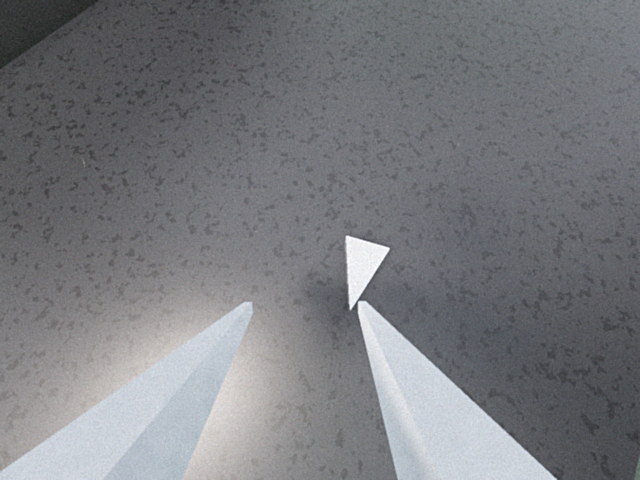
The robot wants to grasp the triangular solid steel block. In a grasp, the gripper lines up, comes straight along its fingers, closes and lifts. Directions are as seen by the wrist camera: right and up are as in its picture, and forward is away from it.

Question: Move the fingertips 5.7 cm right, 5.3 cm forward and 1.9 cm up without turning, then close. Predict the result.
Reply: It's held firmly, and lifts cleanly.
